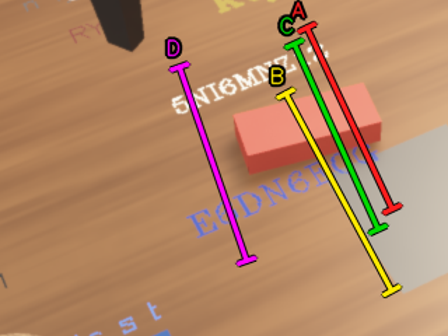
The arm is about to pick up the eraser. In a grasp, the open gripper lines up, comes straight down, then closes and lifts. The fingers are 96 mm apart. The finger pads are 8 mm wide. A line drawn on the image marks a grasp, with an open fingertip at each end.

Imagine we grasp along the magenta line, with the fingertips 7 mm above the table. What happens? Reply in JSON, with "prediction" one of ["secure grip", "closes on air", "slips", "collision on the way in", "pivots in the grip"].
{"prediction": "closes on air"}
